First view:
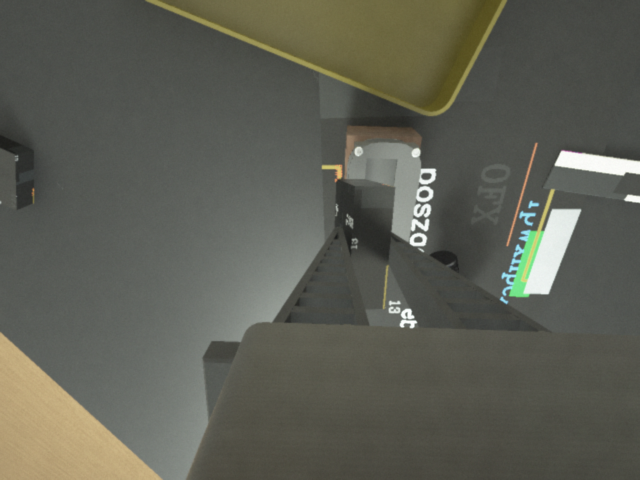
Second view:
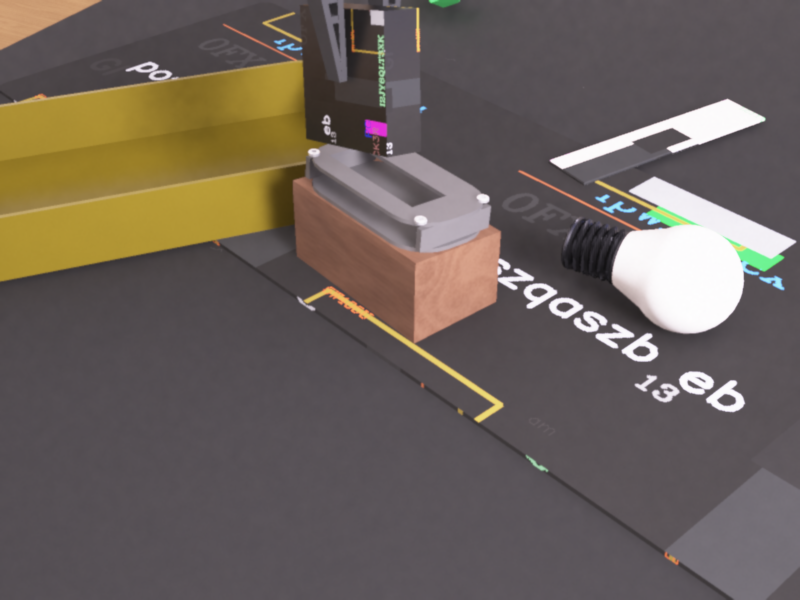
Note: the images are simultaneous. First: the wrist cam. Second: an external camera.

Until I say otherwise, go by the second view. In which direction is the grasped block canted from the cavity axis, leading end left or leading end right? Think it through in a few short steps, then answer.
Leading end at x=361, y=145
50 mm back along its center line: x=357, y=24
If it were straight, that would be at x=367, y=31
The difference has a component of 10.9 px left
At about 2.46 px/mm, that's 10.9 / 2.46 = 4.4 mm
Its tail end leans asin(4.4 / 50) = 5° that way, so its leading end points right
=> Right
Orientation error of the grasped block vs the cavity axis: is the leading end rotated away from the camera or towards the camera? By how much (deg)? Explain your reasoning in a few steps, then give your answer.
If it were straight, the grasped block would be seen about 65° from end-on
It's seen about 79° from end-on
Its tail end leans 79 - 65 = 14° away from the camera, so its leading end points towards the camera
=> Towards, 14°
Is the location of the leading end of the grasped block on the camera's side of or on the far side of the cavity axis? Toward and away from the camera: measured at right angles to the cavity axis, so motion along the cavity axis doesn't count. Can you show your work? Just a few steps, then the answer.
The second view: leading end at x=361, y=145, cavity at x=386, y=174
The first view: leading end at x=348, y=225, cavity at x=377, y=202
Let g be the gap along the axis, d the offset away from the second view's camera, and s the offset to the right in the second view
s ≈ -11.5 mm
In the second view it looks 11.9 mm out along the axis: 0.89 g + 0.45 d + 0.01 s = 11.9
In the first view it looks -21.7 mm across the axis (right is positive): 0.92 d + 0.4 s = -21.7
Solving: g = 22.9 mm, d = -18.6 mm
=> Camera's side
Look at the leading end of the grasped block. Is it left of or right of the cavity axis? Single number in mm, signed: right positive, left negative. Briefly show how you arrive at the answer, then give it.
Leading end at x=361, y=145, cavity at x=386, y=174
Gap along the axis ≈ 22.8 mm
Pushed straight in, it lands at x=359, y=192
Its miss has a component of 25.9 px left
Scale that way ≈ 2.25 px/mm
Offset = 25.9 / 2.25 = 11.5 mm
=> -11.5
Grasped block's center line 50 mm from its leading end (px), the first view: x=367, y=246
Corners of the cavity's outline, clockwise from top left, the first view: x=366, y=158, x=397, y=159, x=386, y=240, x=359, y=240
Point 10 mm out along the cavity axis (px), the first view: x=379, y=208
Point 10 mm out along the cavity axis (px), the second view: x=387, y=154
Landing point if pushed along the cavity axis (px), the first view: x=346, y=211
